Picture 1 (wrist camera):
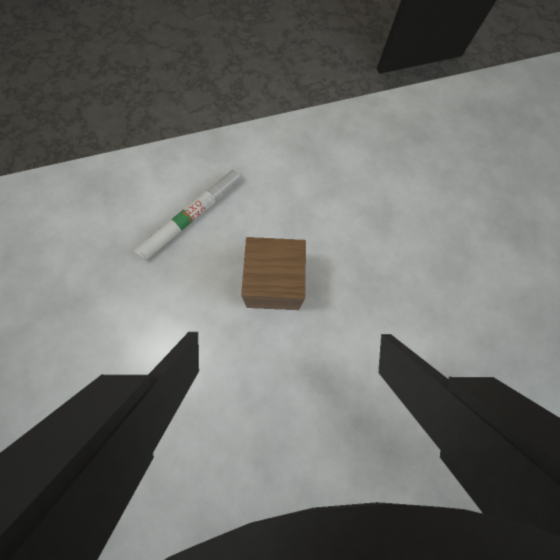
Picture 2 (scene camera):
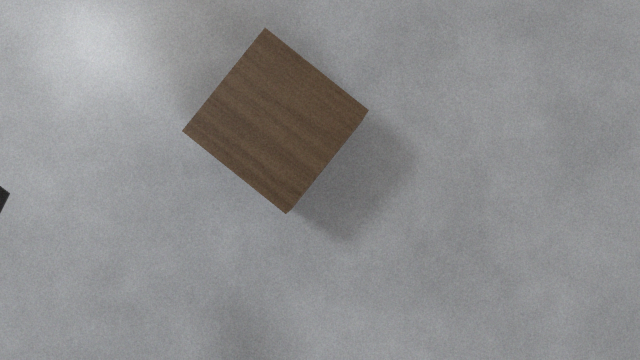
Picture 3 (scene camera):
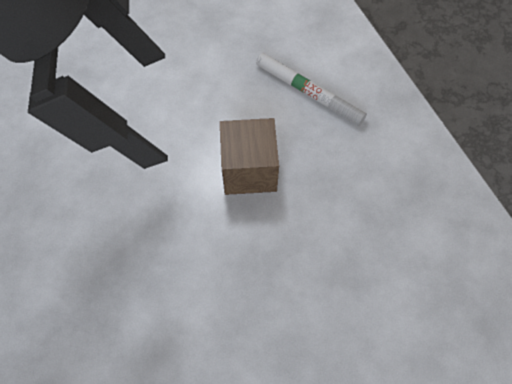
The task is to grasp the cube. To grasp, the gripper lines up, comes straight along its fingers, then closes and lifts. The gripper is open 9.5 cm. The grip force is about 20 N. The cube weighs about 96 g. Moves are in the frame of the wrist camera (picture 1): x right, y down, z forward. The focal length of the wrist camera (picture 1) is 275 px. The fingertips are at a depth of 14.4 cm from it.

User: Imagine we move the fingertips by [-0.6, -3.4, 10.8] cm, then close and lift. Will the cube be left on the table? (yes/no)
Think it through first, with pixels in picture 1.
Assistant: Open fingertips: [227, 283] and [330, 284]
Their height above the table: 3.8 cm
Way in: clear.
The fingers overlap it by 2.2 cm from their tips.
Width at the pads: 5.3 cm
Once gripped, the pads press on it head-on.
Weight: about 96 g
Center of mass: [274, 276]
The pads can hold that.
Answer: no

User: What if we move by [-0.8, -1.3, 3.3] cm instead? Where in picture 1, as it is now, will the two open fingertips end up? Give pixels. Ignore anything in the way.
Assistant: [202, 317] and [349, 319]

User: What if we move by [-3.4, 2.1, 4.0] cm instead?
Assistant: [166, 367] and [308, 368]

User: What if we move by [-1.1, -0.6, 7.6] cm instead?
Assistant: [212, 318] and [331, 320]

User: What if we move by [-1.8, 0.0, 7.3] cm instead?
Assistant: [203, 327] and [323, 328]

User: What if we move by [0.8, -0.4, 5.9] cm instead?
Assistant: [233, 325] and [360, 327]

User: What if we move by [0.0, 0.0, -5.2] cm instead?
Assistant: [152, 392] and [434, 394]

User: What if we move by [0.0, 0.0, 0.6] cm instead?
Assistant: [202, 348] and [375, 350]

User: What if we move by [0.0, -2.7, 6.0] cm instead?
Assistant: [222, 294] and [350, 296]
